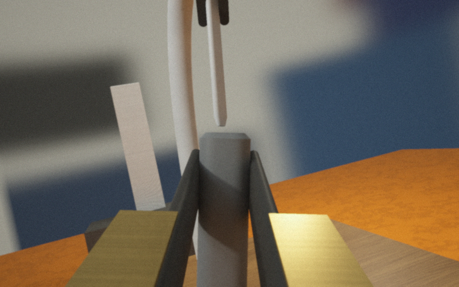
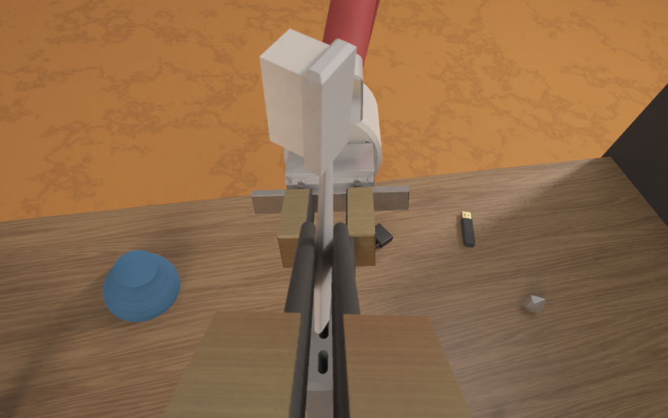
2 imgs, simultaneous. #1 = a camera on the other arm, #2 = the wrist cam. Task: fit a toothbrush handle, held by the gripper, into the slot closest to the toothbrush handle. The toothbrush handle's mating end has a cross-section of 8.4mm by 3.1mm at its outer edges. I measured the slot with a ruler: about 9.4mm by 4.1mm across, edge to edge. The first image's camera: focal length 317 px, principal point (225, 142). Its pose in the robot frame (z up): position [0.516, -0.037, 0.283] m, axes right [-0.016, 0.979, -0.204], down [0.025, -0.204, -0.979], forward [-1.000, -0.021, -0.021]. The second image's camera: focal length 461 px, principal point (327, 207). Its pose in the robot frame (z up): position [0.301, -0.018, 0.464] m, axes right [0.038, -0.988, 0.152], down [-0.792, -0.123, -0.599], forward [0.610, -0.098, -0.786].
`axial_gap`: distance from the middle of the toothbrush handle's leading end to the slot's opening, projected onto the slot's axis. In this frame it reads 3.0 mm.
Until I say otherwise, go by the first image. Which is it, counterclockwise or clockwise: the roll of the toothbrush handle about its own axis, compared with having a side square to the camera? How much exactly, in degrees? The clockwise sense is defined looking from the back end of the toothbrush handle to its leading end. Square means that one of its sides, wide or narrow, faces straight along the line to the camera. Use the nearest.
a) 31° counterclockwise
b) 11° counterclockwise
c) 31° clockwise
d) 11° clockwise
c

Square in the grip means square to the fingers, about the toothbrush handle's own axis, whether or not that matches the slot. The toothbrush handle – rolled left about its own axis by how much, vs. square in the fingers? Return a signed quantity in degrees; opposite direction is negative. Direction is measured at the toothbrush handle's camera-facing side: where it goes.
30

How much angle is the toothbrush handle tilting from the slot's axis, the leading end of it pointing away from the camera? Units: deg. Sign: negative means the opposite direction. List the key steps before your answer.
Leading end at (221, 126)
50 mm back along its center line: (213, 15)
If it were straight, that would be at (224, 11)
The difference has a component of 3.1 px away from the camera
At about 0.88 px/mm, that's 3.1 / 0.88 = 3.5 mm
Its back end leans asin(3.5 / 50) = 4° that way, so its leading end points towards the camera
Final answer: -4

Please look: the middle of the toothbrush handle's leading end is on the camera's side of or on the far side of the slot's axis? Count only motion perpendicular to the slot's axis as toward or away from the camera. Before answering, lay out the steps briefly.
The first image: leading end at (221, 126), slot at (219, 132)
The second image: leading end at (321, 327), slot at (323, 327)
Let g be the gap along the axis, d the offset away from the first image's camera, and s the offset to the right in the first image
s ≈ 0.6 mm
In the first image it looks 3.0 mm out along the axis: 1.0 g - 0.01 d = 3.0
In the second image it looks 0.4 mm out along the axis: 0.39 g - 0.9 d + 0.19 s = 0.4
Solving: g = 3.0 mm, d = 1.0 mm
Final answer: far side

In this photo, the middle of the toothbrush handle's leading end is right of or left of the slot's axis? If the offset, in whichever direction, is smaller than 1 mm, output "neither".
neither

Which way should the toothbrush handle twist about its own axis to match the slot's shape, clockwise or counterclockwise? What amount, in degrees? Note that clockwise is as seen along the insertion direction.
counterclockwise, 30°
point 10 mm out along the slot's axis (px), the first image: (220, 110)
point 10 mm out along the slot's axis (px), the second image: (321, 317)
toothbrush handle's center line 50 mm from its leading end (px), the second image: (323, 274)
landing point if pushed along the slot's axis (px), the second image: (322, 330)
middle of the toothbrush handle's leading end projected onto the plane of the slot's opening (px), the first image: (221, 133)

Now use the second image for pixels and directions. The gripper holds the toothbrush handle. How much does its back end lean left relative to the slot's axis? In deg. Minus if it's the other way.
-5

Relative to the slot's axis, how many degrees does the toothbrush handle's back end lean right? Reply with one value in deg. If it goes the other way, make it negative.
5

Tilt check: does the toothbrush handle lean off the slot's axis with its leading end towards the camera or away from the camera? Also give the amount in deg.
away, 5°

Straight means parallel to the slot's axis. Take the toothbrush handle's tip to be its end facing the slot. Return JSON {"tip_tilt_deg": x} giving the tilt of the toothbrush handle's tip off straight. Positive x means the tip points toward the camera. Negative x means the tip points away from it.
{"tip_tilt_deg": -5}
